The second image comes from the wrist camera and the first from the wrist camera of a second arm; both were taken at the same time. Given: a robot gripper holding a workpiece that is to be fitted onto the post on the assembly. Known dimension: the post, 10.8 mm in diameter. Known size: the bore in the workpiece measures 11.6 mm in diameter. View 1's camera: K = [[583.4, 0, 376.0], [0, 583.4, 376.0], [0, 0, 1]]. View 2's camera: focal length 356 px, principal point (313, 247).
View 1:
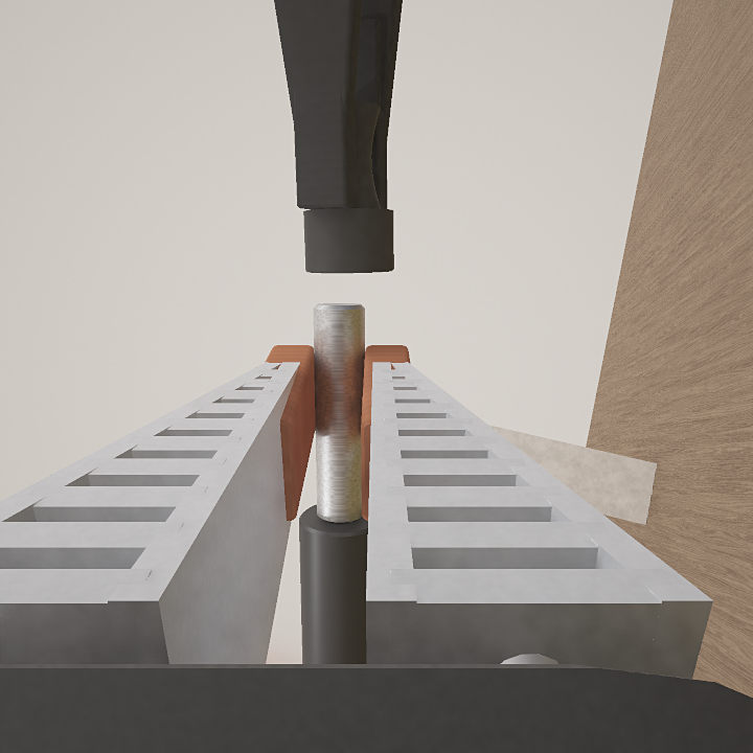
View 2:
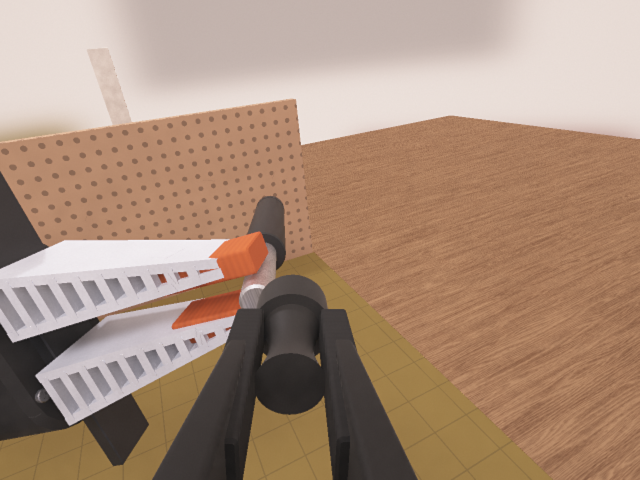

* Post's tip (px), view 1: (339, 304)
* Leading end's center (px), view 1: (350, 271)
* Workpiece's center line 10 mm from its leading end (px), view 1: (349, 224)
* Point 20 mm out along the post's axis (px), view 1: (337, 204)
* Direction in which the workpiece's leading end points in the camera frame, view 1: [0.01, 0.98, 0.22]
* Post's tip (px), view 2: (256, 301)
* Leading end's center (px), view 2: (292, 306)
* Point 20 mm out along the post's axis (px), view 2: (251, 337)
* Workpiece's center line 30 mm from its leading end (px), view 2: (290, 373)
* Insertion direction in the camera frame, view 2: [-0.09, -0.30, 0.95]
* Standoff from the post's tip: 6.7 mm
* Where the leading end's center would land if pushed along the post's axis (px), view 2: (291, 296)
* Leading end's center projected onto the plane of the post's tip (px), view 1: (350, 301)
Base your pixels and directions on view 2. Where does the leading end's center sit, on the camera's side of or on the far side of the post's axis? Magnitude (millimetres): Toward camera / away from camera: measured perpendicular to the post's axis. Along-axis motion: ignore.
Camera's side, 2.1 mm
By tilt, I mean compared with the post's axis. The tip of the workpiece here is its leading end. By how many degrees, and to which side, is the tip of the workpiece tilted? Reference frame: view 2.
2° to the right
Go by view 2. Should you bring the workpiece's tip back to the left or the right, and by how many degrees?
The left, 2°
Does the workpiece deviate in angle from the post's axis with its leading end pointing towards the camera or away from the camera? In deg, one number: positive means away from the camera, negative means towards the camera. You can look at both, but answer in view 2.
0
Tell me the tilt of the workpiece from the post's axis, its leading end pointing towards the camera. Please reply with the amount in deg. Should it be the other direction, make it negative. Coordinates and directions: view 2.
0
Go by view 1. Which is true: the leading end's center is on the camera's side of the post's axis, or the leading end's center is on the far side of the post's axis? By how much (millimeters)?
Far side, 10.4 mm
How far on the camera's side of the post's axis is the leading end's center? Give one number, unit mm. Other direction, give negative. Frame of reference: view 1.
-10.4
